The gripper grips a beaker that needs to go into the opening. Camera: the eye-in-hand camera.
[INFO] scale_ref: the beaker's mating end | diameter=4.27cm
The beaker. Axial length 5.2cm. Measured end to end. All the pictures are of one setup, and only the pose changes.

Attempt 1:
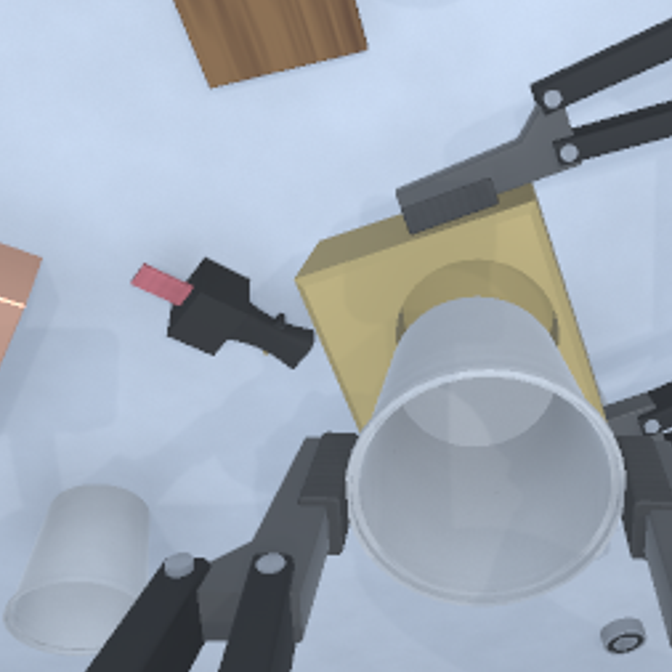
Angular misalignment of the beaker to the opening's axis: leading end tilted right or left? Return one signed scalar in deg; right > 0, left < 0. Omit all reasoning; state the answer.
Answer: -3.1

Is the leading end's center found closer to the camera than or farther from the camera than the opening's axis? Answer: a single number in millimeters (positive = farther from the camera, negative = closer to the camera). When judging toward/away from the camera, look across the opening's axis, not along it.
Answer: 1

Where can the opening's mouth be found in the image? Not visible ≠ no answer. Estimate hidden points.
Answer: (477,337)

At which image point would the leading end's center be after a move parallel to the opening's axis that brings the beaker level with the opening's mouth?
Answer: (477,340)

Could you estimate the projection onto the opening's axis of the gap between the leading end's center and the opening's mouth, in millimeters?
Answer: 23 mm

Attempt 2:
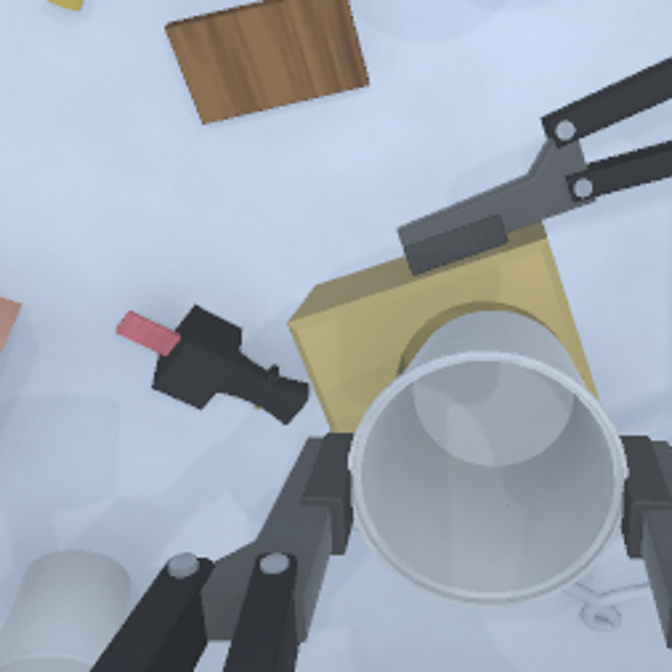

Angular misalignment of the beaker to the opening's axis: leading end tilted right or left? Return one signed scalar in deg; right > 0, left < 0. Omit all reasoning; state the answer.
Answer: 1.8

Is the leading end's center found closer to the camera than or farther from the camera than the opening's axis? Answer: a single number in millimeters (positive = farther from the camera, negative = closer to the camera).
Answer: 1

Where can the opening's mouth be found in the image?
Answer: (484,386)

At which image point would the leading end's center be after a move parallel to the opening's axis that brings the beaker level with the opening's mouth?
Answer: (493,389)

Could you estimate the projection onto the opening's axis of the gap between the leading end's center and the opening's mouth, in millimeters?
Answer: 1 mm

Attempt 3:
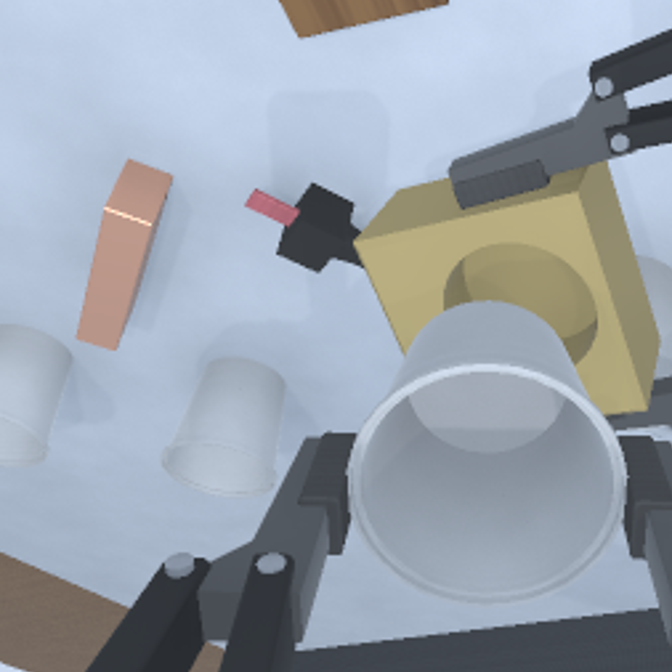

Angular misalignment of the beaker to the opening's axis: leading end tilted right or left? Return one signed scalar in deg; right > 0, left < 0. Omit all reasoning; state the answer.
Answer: -10.0

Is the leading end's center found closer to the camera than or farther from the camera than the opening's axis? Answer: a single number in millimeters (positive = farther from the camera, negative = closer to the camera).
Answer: -1

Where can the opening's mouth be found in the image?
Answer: (518,313)

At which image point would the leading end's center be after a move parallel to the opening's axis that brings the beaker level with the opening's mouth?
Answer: (518,311)

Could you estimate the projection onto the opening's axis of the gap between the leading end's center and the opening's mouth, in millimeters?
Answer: 34 mm

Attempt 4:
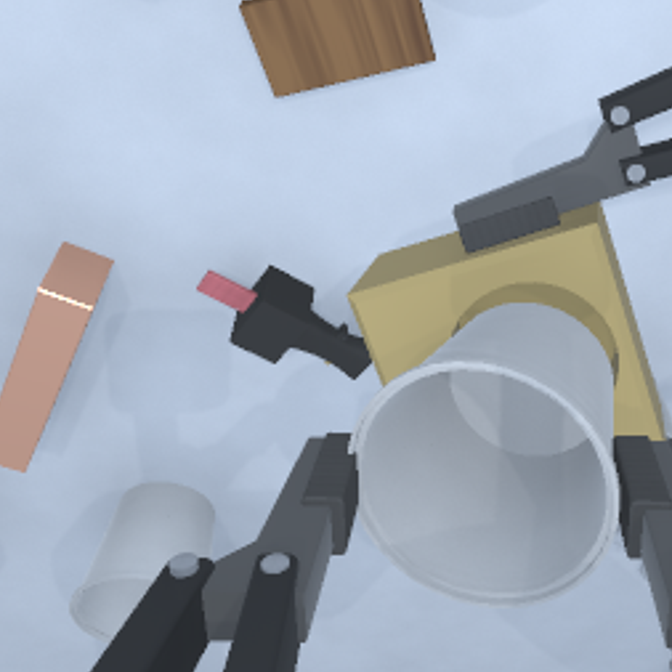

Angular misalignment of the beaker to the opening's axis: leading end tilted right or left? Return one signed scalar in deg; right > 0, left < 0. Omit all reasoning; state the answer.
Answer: 7.0

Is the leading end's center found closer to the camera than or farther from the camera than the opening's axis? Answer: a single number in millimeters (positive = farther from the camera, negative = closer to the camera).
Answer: 0

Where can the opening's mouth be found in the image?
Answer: (532,363)

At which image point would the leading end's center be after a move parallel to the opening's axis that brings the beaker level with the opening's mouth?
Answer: (531,362)

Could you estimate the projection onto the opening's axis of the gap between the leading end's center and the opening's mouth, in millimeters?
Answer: 12 mm

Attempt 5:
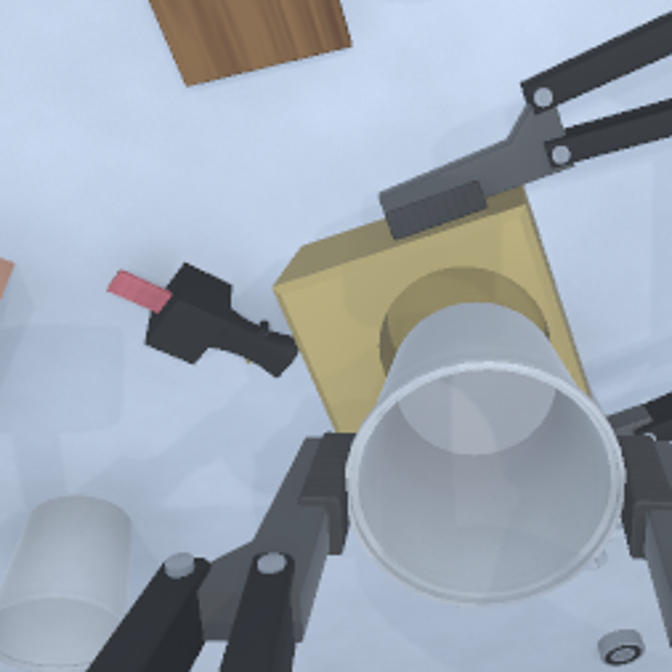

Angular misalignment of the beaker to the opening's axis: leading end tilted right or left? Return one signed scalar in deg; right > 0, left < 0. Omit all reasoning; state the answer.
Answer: -2.9

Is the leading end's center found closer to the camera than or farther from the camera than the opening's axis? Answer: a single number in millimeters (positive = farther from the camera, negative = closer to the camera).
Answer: 4

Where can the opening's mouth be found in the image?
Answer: (464,348)

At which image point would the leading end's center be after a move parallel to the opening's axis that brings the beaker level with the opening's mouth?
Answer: (476,364)

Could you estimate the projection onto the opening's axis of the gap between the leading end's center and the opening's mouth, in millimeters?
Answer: 11 mm

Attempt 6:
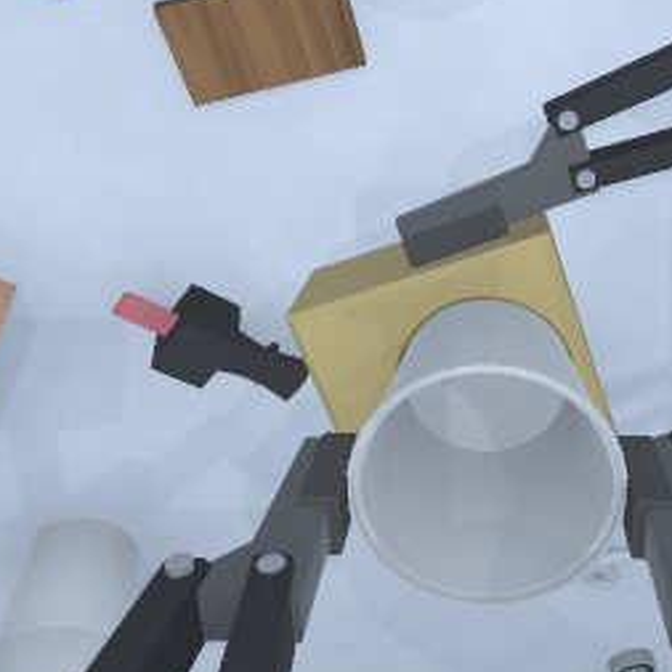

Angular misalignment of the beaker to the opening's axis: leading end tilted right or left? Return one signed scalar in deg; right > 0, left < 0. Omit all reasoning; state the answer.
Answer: -0.1

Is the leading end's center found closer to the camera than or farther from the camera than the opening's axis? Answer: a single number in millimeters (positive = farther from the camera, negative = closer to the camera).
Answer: 0

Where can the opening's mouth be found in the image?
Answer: (485,379)

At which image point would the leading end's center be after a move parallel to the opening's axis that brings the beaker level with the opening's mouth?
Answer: (486,378)

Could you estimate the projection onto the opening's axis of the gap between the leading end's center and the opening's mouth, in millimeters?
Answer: 0 mm

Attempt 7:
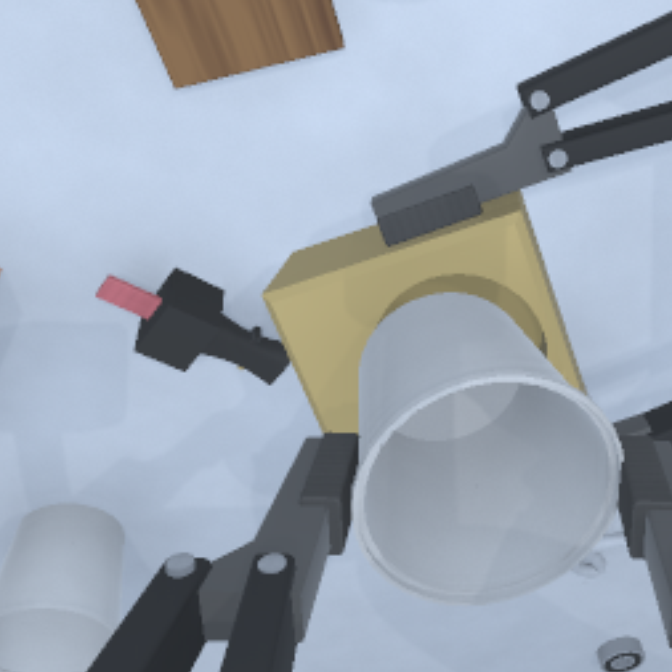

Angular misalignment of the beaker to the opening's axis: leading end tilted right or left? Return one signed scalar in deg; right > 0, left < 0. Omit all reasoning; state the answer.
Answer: -13.9

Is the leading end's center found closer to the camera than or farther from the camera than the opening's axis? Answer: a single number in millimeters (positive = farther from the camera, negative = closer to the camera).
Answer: 1

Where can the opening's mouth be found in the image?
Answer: (459,357)

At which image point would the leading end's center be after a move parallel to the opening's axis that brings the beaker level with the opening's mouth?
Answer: (445,360)

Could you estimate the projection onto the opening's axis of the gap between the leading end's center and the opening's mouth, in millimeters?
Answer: 6 mm

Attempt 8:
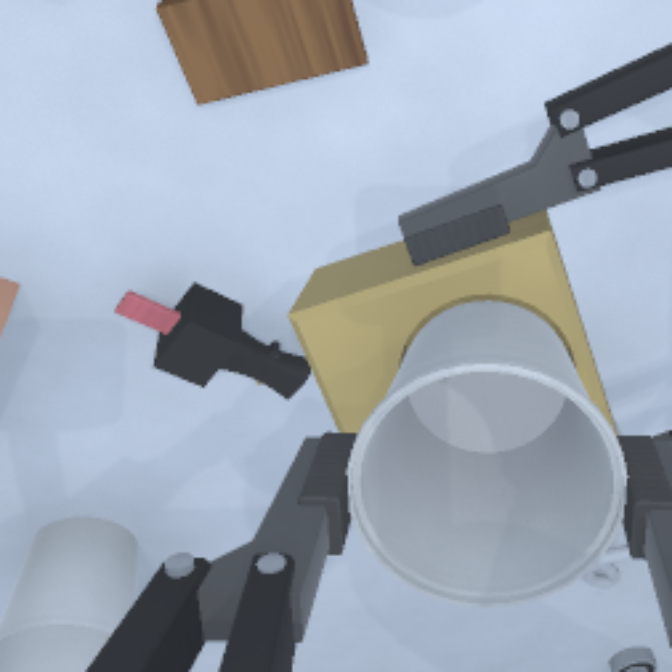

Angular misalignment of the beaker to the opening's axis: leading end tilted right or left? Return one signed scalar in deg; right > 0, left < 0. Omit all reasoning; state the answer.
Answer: 0.0

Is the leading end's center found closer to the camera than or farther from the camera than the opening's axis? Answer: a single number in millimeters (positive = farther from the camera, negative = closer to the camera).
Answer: 0

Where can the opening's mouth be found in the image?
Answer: (487,377)

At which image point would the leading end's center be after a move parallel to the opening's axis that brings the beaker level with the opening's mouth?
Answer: (487,377)

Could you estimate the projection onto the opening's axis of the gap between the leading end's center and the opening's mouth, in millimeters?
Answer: 1 mm
